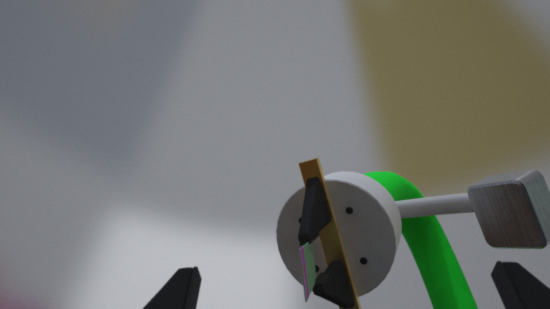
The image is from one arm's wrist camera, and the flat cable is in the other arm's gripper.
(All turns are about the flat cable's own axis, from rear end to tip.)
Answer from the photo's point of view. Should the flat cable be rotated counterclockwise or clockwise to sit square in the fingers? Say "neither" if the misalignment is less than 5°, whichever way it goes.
Counterclockwise
